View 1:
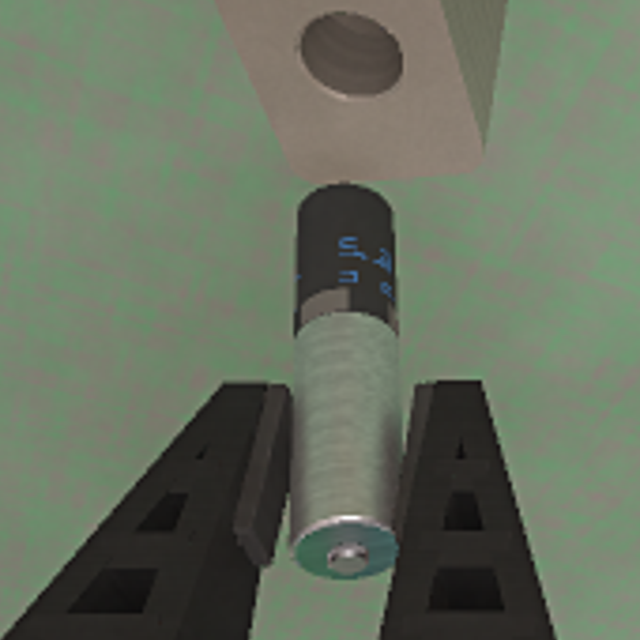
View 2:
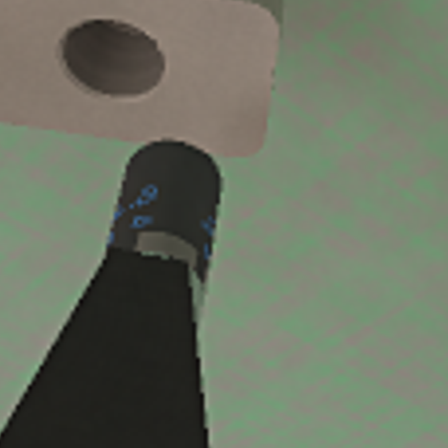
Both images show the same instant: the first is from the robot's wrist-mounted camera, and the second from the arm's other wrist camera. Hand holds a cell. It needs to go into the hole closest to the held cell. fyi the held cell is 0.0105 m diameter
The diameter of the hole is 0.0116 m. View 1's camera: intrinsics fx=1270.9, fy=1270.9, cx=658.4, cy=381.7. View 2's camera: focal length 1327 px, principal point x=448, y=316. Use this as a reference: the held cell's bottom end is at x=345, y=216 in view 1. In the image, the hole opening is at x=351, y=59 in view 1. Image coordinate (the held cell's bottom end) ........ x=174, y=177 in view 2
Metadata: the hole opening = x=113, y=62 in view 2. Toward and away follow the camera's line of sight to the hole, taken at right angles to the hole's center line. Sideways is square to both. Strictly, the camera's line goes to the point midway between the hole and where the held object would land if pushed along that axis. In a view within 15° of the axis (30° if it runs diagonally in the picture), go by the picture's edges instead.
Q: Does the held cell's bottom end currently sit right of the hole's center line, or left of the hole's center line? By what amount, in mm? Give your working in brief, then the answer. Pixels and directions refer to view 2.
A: Tip at x=174, y=177, hole at x=113, y=62
Gap along the axis ≈ 15.8 mm
Pushed straight in, it lands at x=193, y=80
Its miss has a component of 82.4 px right
Scale that way ≈ 8.85 px/mm
Offset = 82.4 / 8.85 = 9.3 mm
So: right, 9.3 mm

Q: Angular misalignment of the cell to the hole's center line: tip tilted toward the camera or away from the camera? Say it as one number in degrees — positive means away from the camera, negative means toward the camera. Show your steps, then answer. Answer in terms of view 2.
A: If it were straight, the cell would be seen about 47° from end-on
It's seen about 37° from end-on
Its tail end leans 47 - 37 = 10° toward the camera, so its tip points away from the camera
So: 10
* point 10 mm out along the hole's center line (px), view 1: x=336, y=116
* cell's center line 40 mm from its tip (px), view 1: x=348, y=515
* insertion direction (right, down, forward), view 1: [0.02, -0.78, 0.62]
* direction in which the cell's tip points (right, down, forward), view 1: [-0.16, -0.77, 0.62]
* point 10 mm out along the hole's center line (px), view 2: x=97, y=122
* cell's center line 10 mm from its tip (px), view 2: x=162, y=234
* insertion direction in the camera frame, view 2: [0.02, -0.78, 0.62]
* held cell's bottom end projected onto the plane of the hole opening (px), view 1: x=368, y=123

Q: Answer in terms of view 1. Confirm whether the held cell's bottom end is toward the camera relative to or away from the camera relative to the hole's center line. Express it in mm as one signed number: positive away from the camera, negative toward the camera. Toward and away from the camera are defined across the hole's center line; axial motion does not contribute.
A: 8.6

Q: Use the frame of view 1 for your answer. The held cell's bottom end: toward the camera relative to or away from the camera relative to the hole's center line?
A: away

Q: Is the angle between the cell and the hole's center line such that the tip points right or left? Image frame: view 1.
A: left

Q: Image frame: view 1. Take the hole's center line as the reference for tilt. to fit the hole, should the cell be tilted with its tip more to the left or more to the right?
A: right

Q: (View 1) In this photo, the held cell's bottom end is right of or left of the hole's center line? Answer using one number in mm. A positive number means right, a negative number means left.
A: 3.6

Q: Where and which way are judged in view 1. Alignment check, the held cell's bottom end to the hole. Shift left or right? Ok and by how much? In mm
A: left, 3.6 mm
